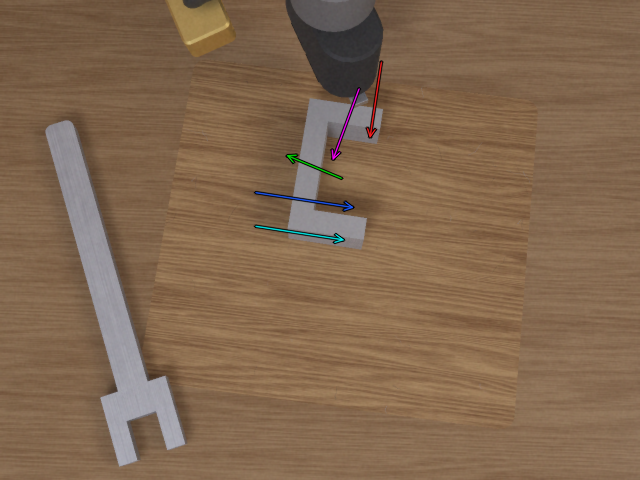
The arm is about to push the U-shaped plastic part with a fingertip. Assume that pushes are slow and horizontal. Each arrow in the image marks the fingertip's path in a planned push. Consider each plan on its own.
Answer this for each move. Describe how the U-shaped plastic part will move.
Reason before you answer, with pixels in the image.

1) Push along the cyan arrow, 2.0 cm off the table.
Center of mass: (325, 172)
Path: (255, 226) to (342, 239)
Looking along the push, its line passes 5.3 cm right of the center of mass.
Pushing on the right turns it counterclockwise.
Answer: It slides, and turns counterclockwise by about 30° (seen from above).

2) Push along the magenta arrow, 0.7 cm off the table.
Center of mass: (325, 172)
Path: (359, 88) to (333, 158)
Looking along the push, its line passes 0.1 cm left of the center of mass.
That leaves almost no lever to turn it.
Answer: It slides along with almost no turn.
